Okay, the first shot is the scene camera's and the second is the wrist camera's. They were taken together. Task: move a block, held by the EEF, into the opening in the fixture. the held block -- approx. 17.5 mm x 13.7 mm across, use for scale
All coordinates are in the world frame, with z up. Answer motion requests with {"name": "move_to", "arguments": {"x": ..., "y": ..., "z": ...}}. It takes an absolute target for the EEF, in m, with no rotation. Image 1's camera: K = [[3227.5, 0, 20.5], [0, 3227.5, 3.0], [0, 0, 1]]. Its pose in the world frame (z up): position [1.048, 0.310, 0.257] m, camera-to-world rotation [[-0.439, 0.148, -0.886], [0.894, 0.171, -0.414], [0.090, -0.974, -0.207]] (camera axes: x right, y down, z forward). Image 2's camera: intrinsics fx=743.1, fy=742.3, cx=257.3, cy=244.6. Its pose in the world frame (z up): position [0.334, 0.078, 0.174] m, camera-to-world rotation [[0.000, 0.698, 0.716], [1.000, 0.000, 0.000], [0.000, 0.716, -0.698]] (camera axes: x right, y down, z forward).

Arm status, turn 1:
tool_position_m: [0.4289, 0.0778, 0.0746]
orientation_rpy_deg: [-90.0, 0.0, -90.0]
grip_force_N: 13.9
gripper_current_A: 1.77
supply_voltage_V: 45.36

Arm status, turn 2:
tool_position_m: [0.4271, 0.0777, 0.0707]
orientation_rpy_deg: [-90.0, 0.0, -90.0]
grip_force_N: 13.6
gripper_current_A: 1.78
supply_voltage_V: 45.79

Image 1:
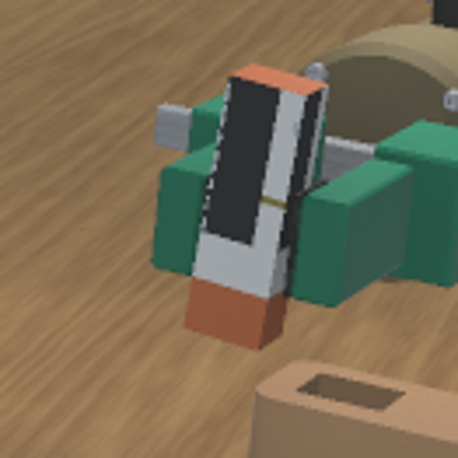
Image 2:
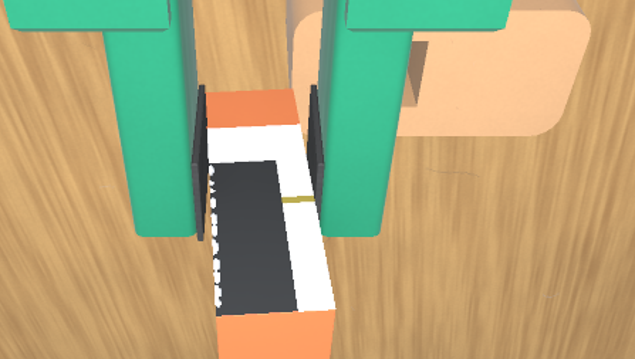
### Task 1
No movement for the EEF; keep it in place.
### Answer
{"name": "move_to", "arguments": {"x": 0.4271, "y": 0.0777, "z": 0.0707}}
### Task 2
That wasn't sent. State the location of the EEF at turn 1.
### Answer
[0.4289, 0.0778, 0.0746]
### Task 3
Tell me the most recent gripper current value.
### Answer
1.78 A
